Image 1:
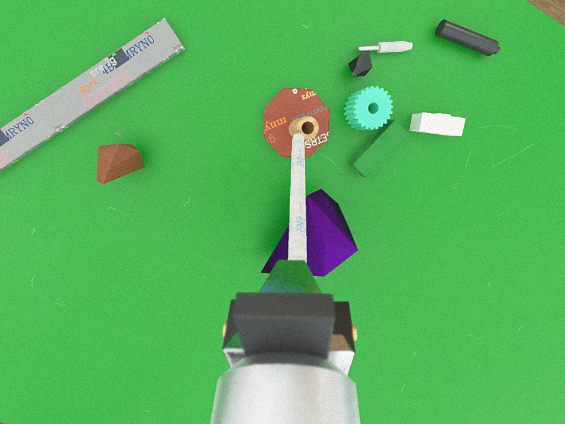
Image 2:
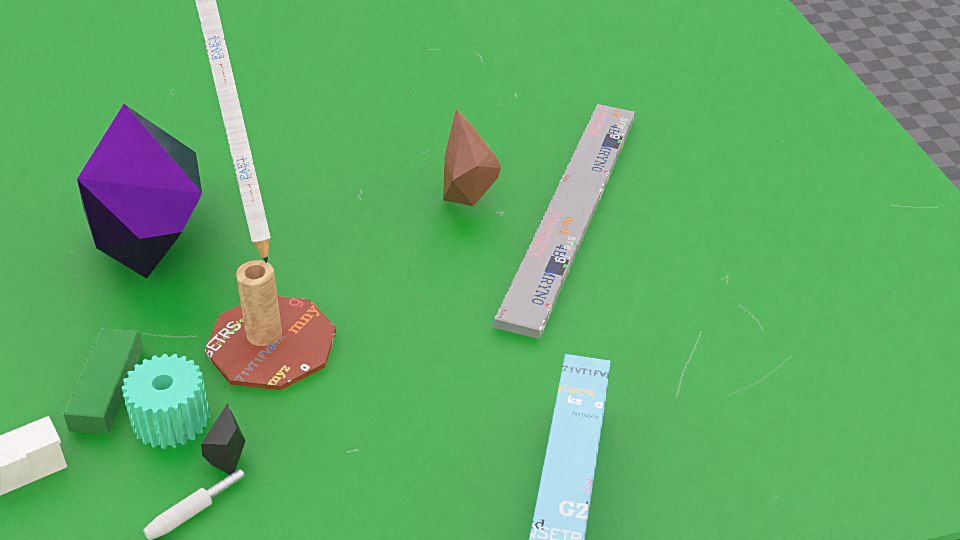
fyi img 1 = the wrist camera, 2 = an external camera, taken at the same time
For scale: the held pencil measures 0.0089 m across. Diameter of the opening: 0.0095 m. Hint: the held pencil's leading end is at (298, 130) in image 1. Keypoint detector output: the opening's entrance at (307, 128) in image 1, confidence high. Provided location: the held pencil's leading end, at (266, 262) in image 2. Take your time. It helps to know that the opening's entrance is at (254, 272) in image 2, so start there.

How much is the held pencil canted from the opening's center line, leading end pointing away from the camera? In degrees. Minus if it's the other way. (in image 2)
-32
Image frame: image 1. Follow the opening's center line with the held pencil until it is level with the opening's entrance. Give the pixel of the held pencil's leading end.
(298, 130)
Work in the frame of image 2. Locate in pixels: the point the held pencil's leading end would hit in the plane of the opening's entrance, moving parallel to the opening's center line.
(266, 263)
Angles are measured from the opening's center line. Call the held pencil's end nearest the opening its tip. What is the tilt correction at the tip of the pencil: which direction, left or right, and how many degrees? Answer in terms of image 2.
Left, 5°
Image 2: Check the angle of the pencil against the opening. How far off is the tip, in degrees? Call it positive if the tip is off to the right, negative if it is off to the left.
+5°
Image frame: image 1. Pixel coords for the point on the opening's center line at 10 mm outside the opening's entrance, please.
(310, 127)
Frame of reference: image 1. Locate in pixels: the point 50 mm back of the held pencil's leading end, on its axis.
(297, 172)
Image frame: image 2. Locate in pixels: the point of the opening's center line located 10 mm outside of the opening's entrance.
(252, 255)
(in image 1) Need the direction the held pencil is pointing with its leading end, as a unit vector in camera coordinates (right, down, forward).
[0.04, -0.70, 0.71]
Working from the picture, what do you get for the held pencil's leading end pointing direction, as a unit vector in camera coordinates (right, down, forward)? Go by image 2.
[0.19, 0.96, 0.22]
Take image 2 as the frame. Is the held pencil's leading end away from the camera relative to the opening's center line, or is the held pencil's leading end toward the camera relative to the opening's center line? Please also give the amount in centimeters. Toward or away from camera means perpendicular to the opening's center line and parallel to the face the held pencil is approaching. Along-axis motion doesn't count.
Away, 0.48 cm
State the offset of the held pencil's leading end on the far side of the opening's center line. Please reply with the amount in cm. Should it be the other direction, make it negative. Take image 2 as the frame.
0.48
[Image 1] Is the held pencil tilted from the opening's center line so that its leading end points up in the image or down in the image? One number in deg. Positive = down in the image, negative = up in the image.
-30
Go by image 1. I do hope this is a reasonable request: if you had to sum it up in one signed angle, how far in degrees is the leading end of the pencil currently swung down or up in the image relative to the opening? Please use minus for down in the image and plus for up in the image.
+30°
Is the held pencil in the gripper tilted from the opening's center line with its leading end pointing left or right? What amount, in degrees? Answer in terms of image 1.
Right, 9°
